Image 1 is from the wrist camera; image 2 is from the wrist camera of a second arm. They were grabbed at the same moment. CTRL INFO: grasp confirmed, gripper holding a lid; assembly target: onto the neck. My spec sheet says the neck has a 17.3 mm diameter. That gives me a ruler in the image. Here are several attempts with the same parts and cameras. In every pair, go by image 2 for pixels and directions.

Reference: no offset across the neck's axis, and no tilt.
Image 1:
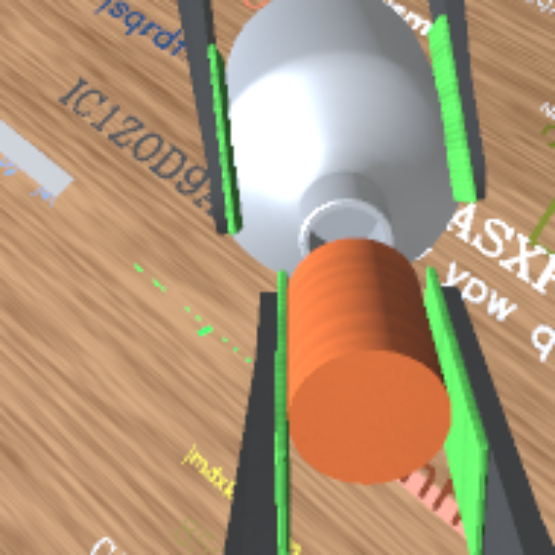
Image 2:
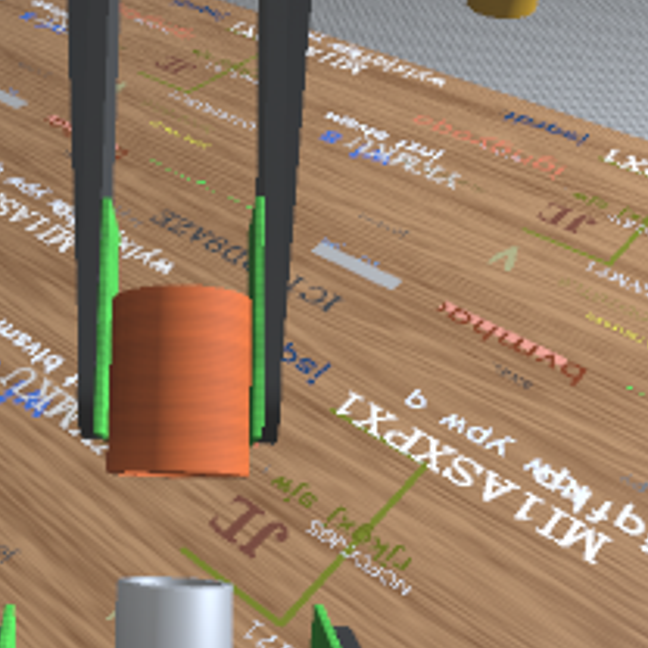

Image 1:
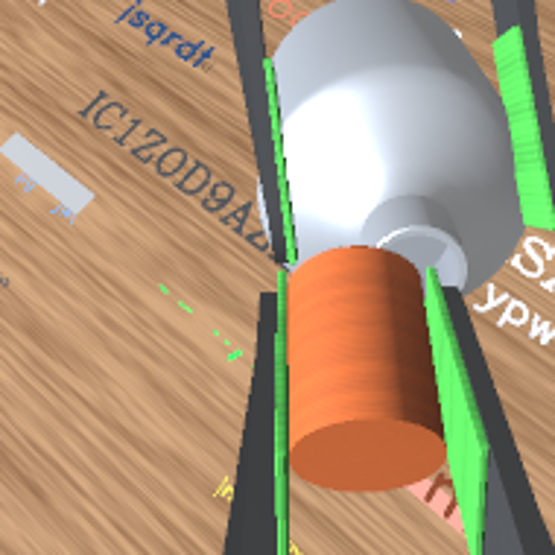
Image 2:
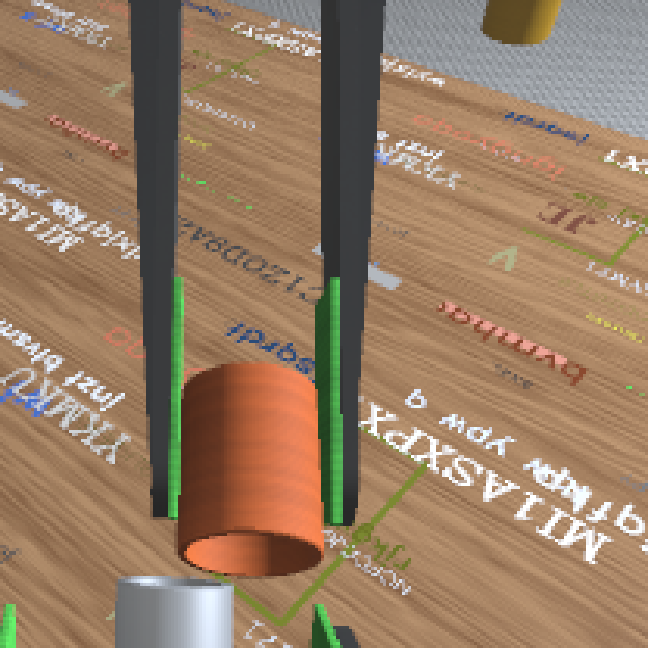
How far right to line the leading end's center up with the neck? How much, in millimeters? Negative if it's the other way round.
-10.9
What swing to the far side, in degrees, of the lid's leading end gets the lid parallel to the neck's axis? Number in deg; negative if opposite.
22
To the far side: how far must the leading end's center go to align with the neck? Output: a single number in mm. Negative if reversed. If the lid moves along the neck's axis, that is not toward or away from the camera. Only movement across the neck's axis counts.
0.4
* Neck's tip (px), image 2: (174, 581)
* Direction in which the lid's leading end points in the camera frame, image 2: [-0.08, 0.86, -0.50]
